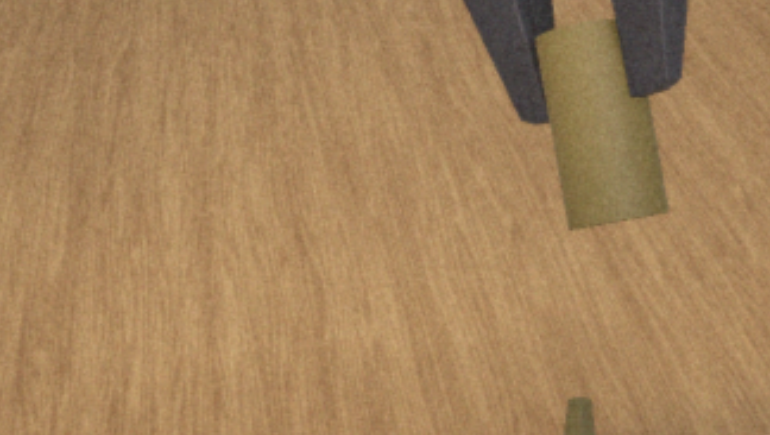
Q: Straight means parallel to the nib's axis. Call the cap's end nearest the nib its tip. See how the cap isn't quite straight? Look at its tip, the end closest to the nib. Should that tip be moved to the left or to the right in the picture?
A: Left

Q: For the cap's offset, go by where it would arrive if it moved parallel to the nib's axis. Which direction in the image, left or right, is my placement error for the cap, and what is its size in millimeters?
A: Right, 5.6 mm

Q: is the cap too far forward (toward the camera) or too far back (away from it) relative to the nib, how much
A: too far back, 8.1 mm

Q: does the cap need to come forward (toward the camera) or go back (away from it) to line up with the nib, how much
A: forward, 8.1 mm

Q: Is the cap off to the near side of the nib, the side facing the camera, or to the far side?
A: far

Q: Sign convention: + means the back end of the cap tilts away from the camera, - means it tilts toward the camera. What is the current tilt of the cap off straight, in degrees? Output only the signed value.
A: +11

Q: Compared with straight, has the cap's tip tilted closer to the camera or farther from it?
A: Closer to the camera.

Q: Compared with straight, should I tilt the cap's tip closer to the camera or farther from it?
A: Farther from the camera.
